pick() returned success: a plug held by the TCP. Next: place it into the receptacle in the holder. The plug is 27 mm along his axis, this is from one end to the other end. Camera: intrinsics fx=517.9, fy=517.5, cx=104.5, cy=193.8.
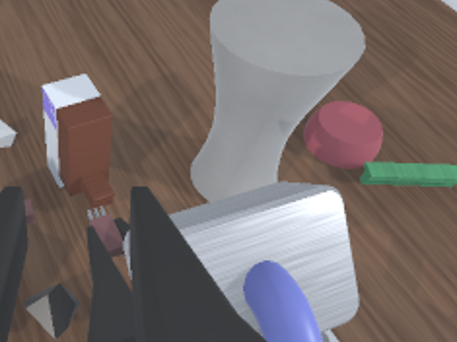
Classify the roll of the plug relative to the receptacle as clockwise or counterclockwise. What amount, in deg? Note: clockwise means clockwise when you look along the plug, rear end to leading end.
Hard to tell from this view: probably between 31° clockwise and 26° counterclockwise. I'd look again from closer, or from another side.
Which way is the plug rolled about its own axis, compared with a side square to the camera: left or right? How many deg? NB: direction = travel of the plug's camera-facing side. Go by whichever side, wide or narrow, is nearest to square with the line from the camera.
Can't tell exactly from this view: probably between 3° left and 54° right. I'd look again from closer, or from another side.
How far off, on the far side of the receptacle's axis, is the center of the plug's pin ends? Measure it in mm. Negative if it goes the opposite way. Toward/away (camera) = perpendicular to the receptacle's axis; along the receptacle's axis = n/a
-9
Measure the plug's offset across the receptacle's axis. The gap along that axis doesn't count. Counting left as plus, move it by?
-6 mm
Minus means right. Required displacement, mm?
-6 mm
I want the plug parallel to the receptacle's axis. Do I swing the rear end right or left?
right
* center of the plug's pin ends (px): (94, 210)
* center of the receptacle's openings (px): (104, 202)
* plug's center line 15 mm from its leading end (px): (105, 233)
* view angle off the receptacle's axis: 57°
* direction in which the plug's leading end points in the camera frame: [-0.36, -0.76, 0.53]
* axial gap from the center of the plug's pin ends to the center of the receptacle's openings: 8 mm
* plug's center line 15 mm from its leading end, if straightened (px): (107, 231)
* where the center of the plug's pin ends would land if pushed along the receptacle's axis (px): (88, 199)
